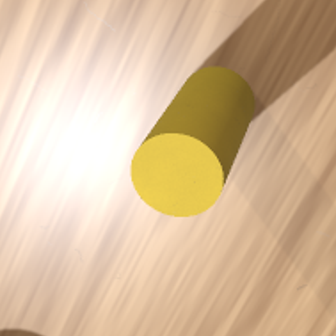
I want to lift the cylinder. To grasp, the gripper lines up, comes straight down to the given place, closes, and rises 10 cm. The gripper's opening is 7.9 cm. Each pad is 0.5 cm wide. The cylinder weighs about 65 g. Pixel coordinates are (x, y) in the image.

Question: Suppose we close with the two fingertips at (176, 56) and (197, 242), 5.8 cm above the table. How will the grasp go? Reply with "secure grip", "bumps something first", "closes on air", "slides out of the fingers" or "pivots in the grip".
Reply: secure grip
